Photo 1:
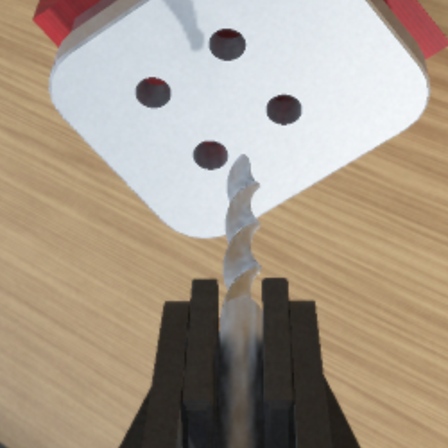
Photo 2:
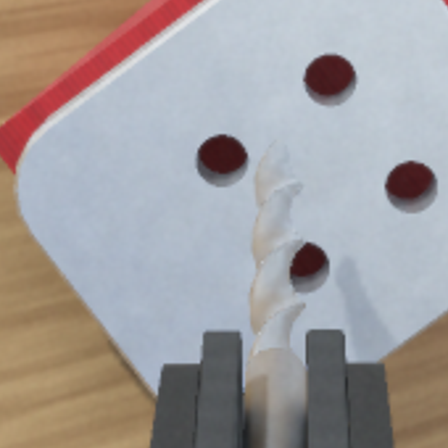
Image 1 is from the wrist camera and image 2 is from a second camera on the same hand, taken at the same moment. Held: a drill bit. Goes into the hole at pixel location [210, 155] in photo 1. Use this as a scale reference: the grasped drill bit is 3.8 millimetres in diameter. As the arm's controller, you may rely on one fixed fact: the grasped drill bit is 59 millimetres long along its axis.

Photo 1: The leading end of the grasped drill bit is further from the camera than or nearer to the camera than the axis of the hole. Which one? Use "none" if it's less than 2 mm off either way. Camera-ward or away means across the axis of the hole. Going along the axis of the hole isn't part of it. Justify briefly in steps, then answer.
Leading end at [243, 169], hole at [210, 155]
Gap along the axis ≈ 9.6 mm
Pushed straight in, it lands at [245, 122]
Its miss has a component of 34.7 px nearer to the camera
Scale that way ≈ 6.79 px/mm
Offset = 34.7 / 6.79 = 5.1 mm
Answer: Nearer
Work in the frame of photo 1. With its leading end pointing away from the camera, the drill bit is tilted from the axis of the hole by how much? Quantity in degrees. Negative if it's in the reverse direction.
12
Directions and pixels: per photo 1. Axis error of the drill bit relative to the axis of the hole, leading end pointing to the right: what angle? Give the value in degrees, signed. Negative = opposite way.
0
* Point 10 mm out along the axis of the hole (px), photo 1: [206, 204]
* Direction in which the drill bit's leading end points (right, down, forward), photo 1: [0.03, -0.27, 0.96]
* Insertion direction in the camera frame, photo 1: [0.04, -0.46, 0.89]
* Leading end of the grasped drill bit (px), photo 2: [279, 161]
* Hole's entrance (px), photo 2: [330, 80]
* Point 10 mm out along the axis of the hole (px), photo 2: [335, 100]
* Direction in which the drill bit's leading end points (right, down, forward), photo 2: [0.03, -0.27, 0.96]
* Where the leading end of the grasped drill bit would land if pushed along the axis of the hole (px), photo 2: [278, 138]
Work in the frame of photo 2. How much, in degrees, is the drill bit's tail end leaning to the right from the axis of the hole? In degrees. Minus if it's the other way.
-1
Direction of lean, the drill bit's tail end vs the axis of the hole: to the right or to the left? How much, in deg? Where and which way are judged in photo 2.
1° left
